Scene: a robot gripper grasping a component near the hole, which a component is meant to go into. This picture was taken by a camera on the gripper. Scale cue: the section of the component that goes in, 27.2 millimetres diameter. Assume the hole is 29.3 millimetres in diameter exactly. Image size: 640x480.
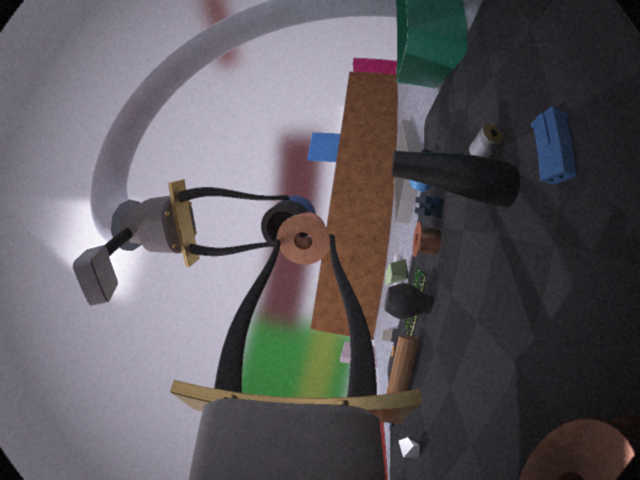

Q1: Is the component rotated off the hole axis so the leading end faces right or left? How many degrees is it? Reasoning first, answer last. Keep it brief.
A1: Leading end at (308,229)
20 mm back along its center line: (303,239)
If it were straight, that would be at (302,238)
The difference has a component of 1.0 px right
At about 1.4 px/mm, that's 1.0 / 1.4 = 0.7 mm
Its back end leans asin(0.7 / 20) = 2° that way, so its leading end points left
So: left, 2°
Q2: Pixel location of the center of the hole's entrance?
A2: (283,229)
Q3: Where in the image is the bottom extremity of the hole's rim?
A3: (284,246)
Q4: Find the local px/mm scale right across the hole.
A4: 1.2
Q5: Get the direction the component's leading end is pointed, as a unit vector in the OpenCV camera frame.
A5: [0.11, -0.39, 0.92]
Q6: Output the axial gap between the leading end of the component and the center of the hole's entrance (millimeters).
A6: 0.7 mm
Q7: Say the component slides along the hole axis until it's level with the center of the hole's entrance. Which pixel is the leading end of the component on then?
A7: (308,228)
